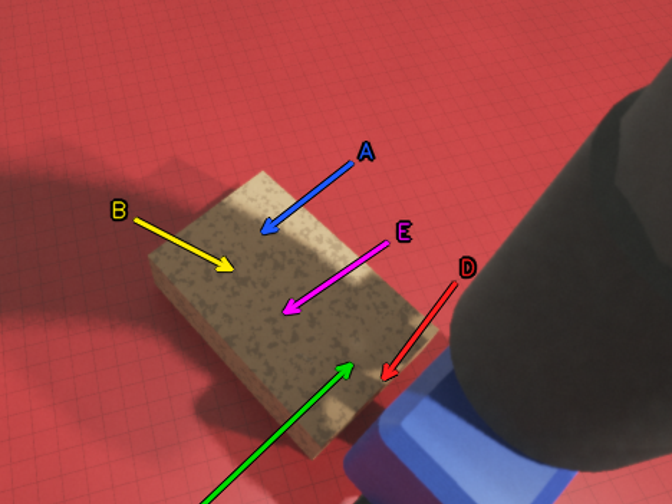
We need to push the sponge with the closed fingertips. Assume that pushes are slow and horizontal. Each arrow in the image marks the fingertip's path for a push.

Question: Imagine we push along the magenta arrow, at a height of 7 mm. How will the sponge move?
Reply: It slides along with almost no turn.
